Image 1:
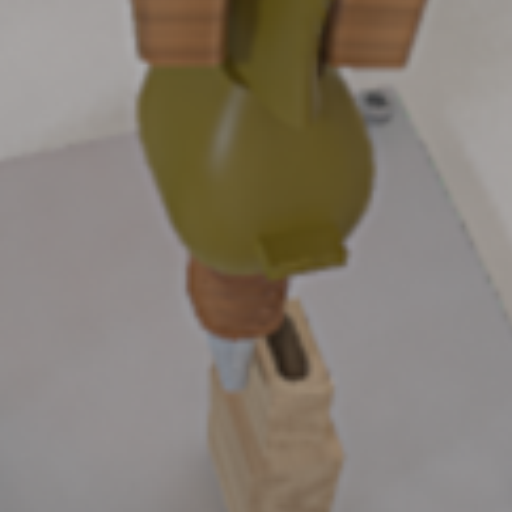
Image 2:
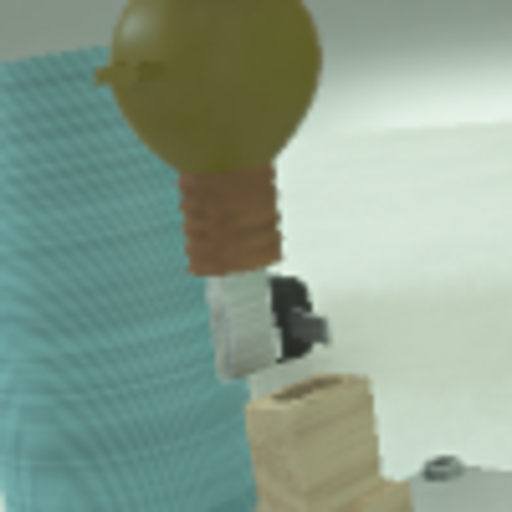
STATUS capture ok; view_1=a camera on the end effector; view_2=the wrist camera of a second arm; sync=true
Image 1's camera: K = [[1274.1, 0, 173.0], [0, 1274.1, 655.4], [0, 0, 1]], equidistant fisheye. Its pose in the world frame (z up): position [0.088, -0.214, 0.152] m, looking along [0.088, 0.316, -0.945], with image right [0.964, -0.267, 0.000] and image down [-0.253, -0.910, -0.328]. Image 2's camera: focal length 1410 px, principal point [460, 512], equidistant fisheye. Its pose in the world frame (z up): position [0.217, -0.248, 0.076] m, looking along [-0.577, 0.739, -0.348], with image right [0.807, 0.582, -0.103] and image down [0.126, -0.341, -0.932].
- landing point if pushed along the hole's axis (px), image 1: [226, 371]
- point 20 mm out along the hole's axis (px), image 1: [301, 229]
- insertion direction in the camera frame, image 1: [0.00, 0.33, 0.94]
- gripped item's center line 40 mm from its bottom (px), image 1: [261, 78]
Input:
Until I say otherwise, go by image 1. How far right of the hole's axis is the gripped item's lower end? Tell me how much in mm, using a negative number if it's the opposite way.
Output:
-5.9
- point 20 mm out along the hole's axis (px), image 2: [281, 197]
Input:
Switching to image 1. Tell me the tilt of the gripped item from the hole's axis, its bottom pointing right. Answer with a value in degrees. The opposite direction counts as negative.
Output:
-1.7
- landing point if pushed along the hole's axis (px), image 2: [250, 387]
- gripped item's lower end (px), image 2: [247, 371]
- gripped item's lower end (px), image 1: [226, 362]
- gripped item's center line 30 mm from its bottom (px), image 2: [218, 86]
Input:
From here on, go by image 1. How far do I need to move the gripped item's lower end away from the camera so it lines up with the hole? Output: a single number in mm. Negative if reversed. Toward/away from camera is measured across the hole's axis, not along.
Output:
+3.9
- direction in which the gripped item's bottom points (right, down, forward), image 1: [-0.03, 0.35, 0.94]
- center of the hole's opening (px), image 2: [307, 388]
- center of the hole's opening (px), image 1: [285, 346]
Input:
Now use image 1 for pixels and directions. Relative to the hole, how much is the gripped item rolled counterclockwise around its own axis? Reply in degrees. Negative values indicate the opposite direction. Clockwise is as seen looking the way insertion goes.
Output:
+0.6
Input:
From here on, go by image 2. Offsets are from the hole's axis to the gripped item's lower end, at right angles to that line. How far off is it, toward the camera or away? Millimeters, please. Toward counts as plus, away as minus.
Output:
-3.9 mm
